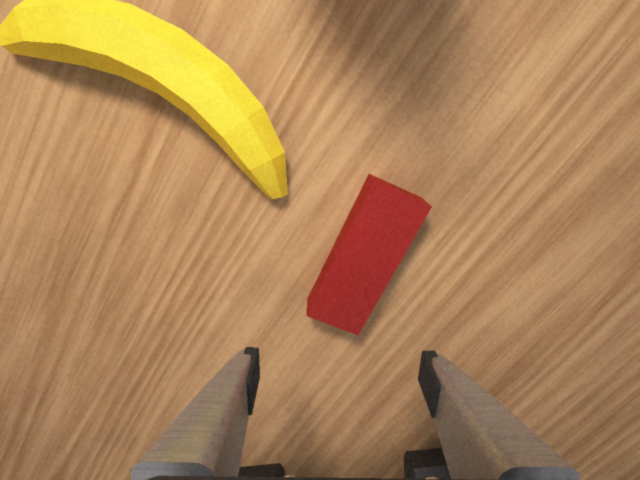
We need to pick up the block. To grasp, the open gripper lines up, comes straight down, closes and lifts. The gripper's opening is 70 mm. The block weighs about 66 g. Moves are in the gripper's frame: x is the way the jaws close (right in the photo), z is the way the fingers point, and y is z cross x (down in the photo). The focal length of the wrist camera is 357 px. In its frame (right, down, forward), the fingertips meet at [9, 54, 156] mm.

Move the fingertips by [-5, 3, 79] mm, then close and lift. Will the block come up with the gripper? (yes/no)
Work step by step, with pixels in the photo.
Open fingertips: [270, 282] and [378, 285]
Their height above the table: 9 mm
Way in: a finger hits the block at [387, 283].
Answer: no
